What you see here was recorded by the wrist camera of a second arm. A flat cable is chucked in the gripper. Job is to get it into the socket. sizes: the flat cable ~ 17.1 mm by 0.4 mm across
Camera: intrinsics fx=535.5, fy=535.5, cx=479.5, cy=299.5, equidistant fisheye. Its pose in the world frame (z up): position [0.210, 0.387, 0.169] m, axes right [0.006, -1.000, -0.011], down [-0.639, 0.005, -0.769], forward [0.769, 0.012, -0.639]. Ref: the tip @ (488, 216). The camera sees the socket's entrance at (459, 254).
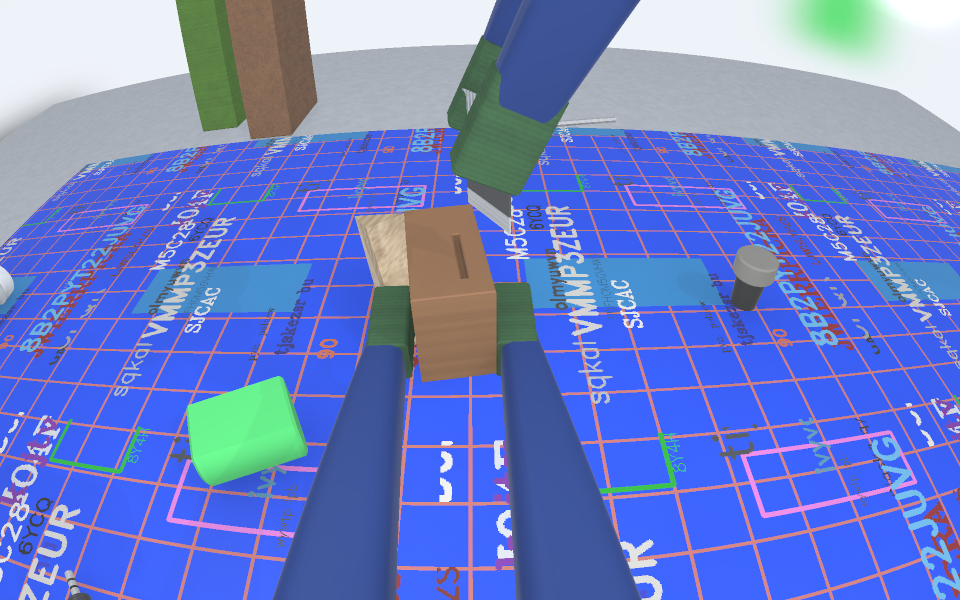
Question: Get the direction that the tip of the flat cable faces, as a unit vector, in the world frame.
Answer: [0.00, -0.03, -1.00]
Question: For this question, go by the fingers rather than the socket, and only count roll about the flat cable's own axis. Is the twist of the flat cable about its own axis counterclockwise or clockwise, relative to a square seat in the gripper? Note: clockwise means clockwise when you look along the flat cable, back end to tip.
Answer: Counterclockwise
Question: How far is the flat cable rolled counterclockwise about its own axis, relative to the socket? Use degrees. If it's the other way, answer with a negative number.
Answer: +23.3
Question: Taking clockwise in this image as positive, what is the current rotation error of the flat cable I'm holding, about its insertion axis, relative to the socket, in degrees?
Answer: -23.3°
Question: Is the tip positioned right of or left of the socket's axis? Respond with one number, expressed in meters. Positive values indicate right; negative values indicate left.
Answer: +0.0069
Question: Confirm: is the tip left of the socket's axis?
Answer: No
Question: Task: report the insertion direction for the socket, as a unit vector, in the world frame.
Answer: [0.00, -0.01, -1.00]
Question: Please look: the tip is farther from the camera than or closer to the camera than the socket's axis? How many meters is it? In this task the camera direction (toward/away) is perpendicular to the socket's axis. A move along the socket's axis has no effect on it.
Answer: 0.0004 m closer
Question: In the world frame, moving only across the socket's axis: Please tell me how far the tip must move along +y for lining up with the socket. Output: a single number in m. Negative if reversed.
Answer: +0.0069
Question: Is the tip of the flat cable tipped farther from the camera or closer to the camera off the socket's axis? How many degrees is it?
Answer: 0.2 degrees closer
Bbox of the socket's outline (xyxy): [452, 233, 468, 278]
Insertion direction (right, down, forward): [0.02, 0.77, 0.64]
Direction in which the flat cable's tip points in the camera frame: [0.04, 0.77, 0.64]
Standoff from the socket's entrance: 0.0104 m
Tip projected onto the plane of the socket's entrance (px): (489, 254)
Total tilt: 1.0 degrees
